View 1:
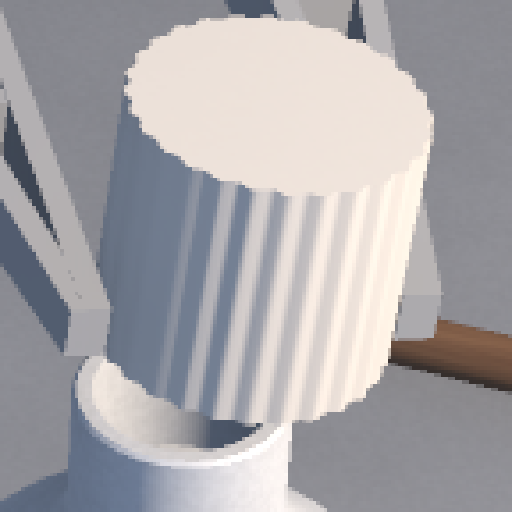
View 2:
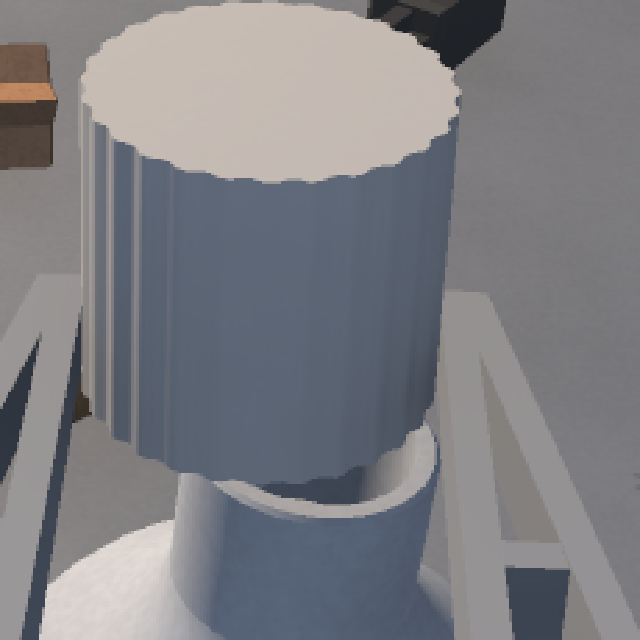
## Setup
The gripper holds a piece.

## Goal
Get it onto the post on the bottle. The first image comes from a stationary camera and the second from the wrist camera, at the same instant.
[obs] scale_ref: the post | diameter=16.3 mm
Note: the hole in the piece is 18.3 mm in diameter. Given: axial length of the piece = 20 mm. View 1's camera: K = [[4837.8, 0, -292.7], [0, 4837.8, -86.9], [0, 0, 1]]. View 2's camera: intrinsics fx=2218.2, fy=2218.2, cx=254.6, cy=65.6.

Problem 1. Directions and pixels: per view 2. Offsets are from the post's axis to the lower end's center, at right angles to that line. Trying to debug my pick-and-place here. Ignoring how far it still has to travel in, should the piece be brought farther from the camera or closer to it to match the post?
Farther

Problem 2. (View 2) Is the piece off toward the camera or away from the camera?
toward the camera
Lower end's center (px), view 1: (238, 329)
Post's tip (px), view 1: (182, 392)
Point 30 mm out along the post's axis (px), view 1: (204, 60)
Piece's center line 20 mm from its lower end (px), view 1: (278, 107)
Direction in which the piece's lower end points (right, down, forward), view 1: [-0.08, 0.83, 0.54]
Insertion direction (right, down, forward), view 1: [0.00, 0.83, 0.55]
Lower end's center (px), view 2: (258, 373)
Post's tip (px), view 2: (314, 436)
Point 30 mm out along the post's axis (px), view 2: (382, 19)
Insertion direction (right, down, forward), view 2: [-0.12, 0.87, 0.47]
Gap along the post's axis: 5 mm
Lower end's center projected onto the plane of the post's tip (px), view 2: (249, 435)
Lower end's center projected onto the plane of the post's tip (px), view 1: (234, 381)
